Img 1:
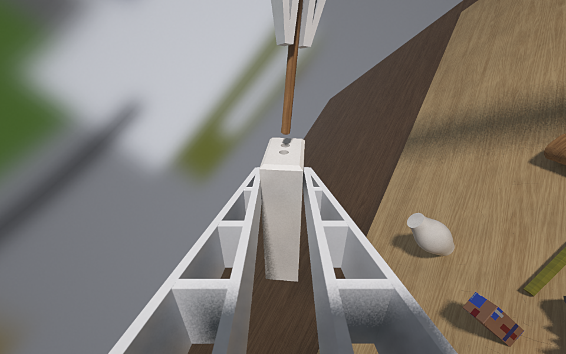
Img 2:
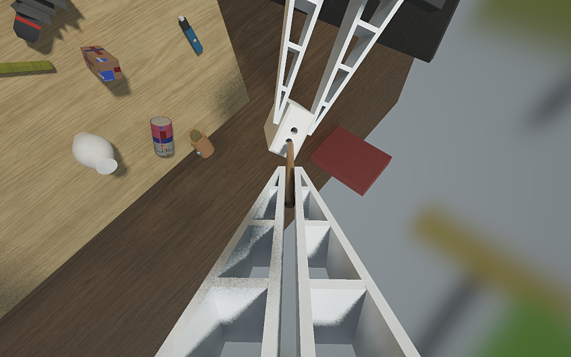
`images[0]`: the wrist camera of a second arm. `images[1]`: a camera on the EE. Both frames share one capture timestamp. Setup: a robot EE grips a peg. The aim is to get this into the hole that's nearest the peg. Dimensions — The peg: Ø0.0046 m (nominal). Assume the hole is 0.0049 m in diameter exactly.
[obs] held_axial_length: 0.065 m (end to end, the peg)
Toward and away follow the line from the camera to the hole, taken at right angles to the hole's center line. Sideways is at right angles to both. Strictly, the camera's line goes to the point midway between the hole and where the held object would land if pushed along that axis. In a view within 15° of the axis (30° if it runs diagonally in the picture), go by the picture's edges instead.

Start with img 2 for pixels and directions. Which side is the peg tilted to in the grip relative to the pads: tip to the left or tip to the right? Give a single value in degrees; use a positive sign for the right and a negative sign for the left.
0

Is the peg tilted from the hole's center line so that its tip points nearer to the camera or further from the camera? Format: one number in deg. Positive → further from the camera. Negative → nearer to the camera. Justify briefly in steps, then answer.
Tip at [290, 144]
50 mm back along its center line: [289, 186]
If it were straight, that would be at [305, 173]
The difference has a component of 5.4 px further from the camera
At about 1.91 px/mm, that's 5.4 / 1.91 = 2.8 mm
Its rear end leans asin(2.8 / 50) = 3° that way, so its tip points nearer to the camera
Answer: -3
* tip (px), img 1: [285, 134]
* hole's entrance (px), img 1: [285, 145]
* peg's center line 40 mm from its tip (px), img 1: [293, 44]
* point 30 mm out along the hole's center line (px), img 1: [285, 84]
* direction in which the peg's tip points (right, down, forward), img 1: [-0.09, 0.93, 0.36]
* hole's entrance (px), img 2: [288, 141]
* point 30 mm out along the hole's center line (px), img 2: [296, 156]
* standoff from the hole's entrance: 6.2 mm
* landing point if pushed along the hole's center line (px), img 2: [288, 141]
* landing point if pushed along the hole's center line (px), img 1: [285, 145]

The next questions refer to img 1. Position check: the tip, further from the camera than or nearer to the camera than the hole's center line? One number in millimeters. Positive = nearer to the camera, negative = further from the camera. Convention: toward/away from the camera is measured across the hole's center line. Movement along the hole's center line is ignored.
0.0
